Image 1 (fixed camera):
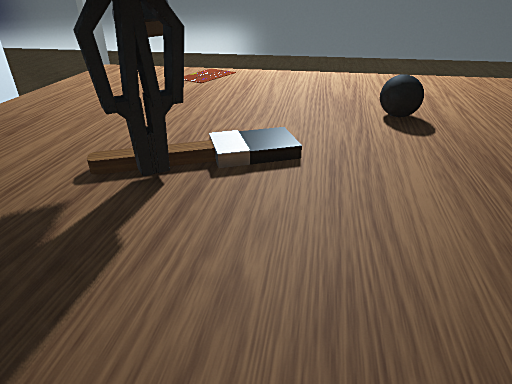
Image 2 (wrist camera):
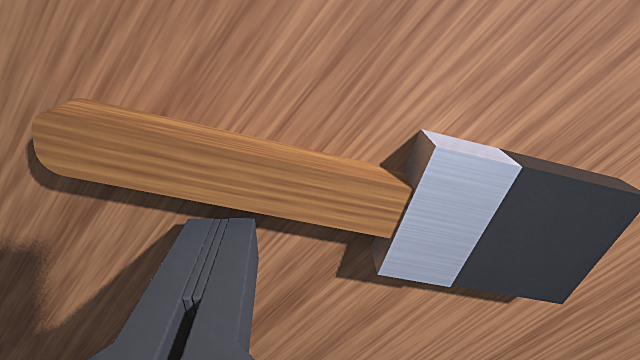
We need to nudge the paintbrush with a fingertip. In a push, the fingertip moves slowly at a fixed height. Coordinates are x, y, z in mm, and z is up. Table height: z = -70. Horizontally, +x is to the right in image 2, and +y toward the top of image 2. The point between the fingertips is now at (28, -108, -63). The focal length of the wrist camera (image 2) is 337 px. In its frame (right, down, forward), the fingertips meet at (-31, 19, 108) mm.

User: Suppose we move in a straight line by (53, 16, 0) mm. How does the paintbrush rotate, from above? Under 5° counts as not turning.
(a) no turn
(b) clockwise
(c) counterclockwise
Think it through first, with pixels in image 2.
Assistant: The push goes from (224, 239) to (394, 193).
In image 2, it goes mostly right.
The center of mass is at (405, 206).
The push's line passes above the center of mass.
Pushing right, above the center of mass, turns it clockwise.
Answer: b

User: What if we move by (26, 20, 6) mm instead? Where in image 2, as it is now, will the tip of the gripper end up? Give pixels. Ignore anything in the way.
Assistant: (305, 193)
